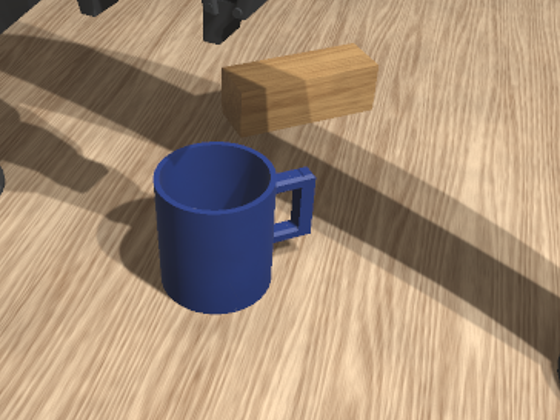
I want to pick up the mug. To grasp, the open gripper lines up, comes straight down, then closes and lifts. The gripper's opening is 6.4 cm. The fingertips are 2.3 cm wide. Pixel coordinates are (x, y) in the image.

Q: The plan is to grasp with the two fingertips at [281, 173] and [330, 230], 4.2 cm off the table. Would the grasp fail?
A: No.
